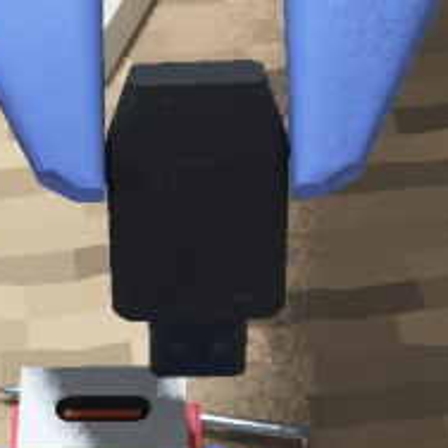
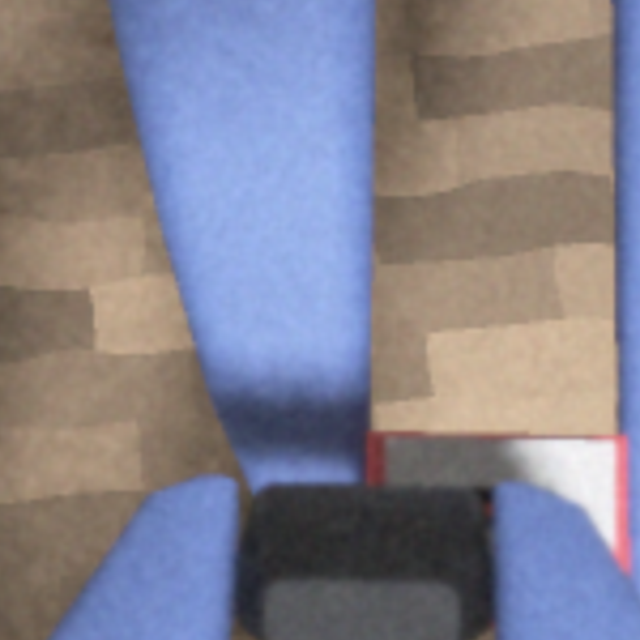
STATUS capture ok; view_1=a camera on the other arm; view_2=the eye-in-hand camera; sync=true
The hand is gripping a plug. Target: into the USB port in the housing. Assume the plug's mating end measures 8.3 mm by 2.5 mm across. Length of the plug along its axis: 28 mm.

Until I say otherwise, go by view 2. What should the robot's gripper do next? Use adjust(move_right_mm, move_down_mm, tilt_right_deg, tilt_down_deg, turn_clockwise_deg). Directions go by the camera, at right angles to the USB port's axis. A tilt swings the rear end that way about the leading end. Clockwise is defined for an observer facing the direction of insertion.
adjust(8.3, -0.1, 0, -19, 0)
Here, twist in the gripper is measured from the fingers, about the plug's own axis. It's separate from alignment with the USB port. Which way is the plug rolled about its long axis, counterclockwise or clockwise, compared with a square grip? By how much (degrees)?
0°
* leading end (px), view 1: (198, 370)
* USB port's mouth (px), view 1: (103, 408)
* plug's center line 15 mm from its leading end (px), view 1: (197, 220)
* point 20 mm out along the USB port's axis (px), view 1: (94, 268)
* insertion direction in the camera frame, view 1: [0.05, 0.65, 0.76]
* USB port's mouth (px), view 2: (499, 508)
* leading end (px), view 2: (370, 502)
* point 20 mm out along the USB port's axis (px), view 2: (508, 471)
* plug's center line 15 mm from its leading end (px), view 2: (366, 558)
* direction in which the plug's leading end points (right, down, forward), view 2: [0.07, -0.02, 1.00]
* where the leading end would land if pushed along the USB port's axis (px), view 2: (372, 510)
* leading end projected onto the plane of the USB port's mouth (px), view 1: (197, 404)
